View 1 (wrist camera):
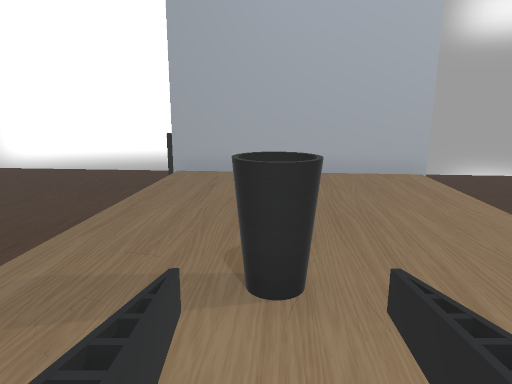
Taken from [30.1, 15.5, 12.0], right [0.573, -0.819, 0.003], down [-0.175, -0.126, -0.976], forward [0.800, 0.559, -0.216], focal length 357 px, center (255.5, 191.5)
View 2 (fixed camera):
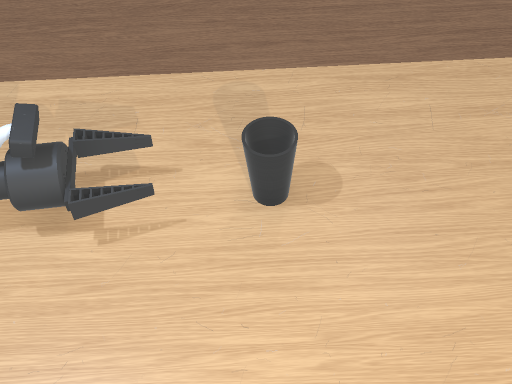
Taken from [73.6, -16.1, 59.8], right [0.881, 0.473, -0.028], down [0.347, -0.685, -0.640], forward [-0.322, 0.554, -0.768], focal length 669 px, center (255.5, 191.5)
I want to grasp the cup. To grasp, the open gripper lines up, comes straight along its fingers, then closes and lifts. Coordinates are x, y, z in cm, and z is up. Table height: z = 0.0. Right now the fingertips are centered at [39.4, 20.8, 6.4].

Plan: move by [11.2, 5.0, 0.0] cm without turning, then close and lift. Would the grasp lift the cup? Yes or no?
No

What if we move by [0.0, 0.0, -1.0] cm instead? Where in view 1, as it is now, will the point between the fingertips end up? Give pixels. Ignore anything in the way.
[284, 317]

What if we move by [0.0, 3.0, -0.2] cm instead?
[214, 272]

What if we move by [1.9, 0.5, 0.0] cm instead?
[297, 266]

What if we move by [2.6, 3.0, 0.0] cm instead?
[255, 246]

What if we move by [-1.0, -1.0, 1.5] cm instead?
[299, 266]

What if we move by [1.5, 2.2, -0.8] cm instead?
[254, 277]

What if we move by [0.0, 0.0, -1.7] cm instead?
[283, 335]

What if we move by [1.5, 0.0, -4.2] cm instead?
[302, 375]
